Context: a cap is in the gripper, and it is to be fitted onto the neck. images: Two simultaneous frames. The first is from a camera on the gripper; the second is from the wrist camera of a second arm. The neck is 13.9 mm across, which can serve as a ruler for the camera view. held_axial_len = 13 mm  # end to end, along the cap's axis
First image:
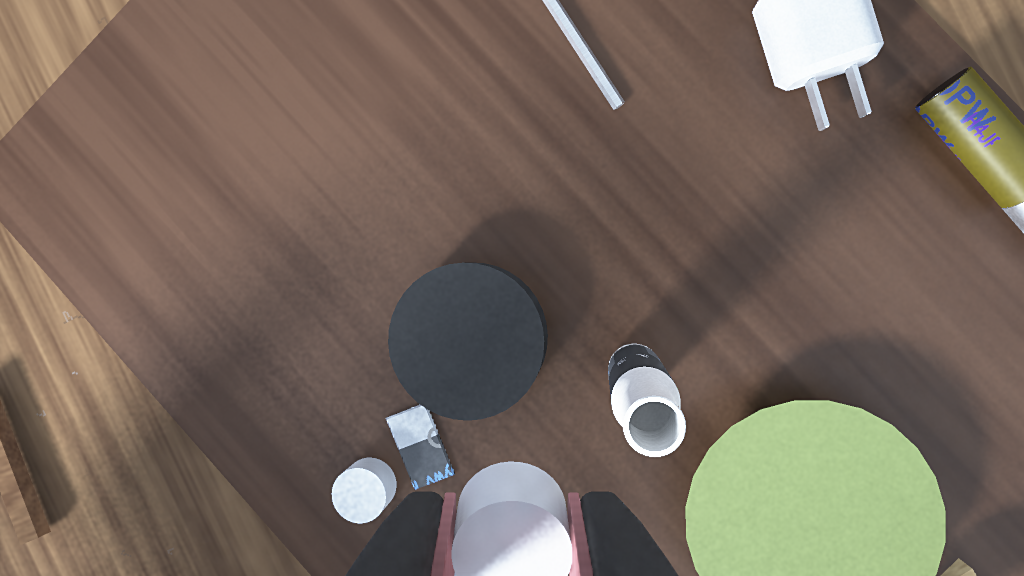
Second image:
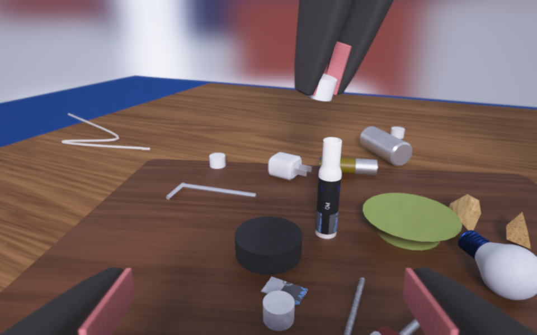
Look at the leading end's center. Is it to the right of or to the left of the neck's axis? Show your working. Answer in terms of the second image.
Leading end at [317, 96], neck at [332, 140]
Gap along the axis ≈ 38.6 mm
Pushed straight on, it lands at [314, 150]
Its miss has a component of 17.6 px to the left
Scale that way ≈ 1.38 px/mm
Offset = 17.6 / 1.38 = 12.8 mm
So: Left

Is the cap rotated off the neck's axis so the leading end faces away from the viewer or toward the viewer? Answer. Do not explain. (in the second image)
Away

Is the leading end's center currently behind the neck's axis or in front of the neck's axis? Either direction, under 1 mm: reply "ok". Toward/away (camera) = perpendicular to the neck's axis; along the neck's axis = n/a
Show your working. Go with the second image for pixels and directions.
The second image: leading end at [317, 96], neck at [332, 140]
The first image: leading end at [511, 510], neck at [654, 426]
Let g be the gap along the axis, d the offset away from the second image's camera, and s the offset to the right in the second image
s ≈ -12.7 mm
In the second image it looks 28.2 mm out along the axis: 0.95 g + 0.32 d + 0.01 s = 28.2
In the first image it looks -28.3 mm across the axis (right is positive): 0.94 d + 0.35 s = -28.3
Solving: g = 38.4 mm, d = -25.4 mm
So: In front

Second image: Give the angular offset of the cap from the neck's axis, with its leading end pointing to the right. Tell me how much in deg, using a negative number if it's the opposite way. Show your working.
Leading end at [317, 96]
10 mm back along its center line: [321, 81]
If it were straight, that would be at [318, 80]
The difference has a component of 3.4 px to the right
At about 1.56 px/mm, that's 3.4 / 1.56 = 2.2 mm
Its tail end leans asin(2.2 / 10) = 13° that way, so its leading end points to the left
So: -13
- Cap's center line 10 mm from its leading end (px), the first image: [511, 543]
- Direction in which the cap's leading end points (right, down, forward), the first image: [0.00, -0.23, 0.97]
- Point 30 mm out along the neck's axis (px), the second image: [335, 101]
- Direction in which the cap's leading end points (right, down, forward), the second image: [-0.21, 0.87, 0.45]
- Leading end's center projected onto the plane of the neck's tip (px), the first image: [531, 451]

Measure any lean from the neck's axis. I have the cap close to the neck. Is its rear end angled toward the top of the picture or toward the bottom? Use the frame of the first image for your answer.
Bottom

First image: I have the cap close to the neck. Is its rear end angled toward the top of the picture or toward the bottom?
Bottom
